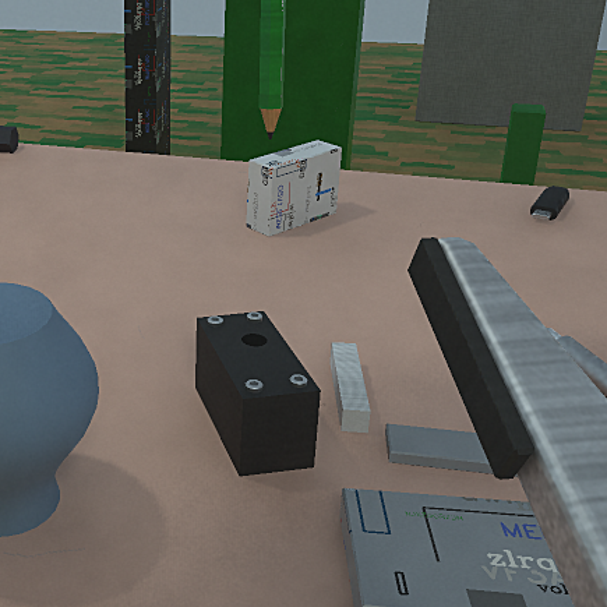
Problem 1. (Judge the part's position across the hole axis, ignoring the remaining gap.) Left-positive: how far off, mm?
-1.8 mm
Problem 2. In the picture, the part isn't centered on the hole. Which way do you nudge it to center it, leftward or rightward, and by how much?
Leftward, 1.8 mm
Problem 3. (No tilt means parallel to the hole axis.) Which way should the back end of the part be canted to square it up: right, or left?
It should be canted right.
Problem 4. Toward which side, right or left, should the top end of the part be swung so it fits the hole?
right
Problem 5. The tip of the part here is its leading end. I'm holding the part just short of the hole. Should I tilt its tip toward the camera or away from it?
Away from the camera.
